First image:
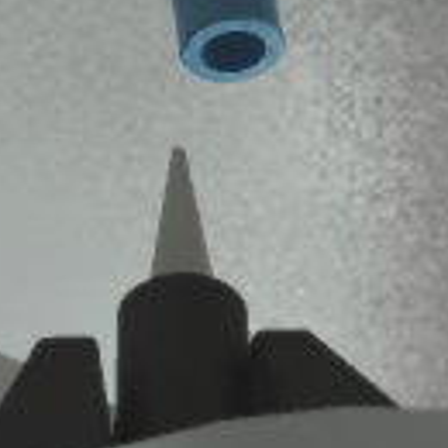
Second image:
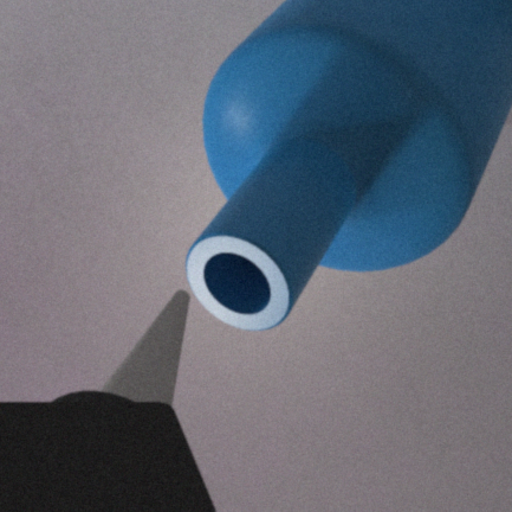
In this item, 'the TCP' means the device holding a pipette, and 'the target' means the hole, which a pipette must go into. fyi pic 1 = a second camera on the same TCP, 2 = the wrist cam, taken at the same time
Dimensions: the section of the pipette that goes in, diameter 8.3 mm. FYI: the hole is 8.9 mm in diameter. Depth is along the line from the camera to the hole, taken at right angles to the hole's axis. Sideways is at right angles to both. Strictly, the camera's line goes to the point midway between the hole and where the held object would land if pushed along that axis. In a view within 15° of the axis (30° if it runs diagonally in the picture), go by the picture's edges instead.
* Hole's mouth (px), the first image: [233, 52]
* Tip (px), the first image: [178, 151]
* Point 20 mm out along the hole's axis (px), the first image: [255, 179]
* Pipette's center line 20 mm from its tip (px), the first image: [181, 276]
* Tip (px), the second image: [182, 296]
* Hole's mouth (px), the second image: [236, 283]
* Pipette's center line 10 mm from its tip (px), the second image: [158, 352]
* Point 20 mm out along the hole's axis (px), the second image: [162, 389]
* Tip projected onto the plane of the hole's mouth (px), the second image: [239, 222]
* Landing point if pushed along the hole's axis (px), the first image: [165, 54]
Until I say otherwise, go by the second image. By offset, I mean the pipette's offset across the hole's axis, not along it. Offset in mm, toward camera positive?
8 mm
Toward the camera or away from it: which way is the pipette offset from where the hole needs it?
Toward
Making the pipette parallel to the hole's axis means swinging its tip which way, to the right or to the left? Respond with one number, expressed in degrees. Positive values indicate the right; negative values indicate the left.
8.2
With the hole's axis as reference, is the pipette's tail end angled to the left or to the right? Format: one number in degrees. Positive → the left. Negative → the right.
-8.2
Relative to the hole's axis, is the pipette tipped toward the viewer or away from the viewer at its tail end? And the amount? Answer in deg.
10.2 deg toward
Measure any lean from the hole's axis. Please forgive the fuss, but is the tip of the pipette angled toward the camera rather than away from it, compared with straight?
No
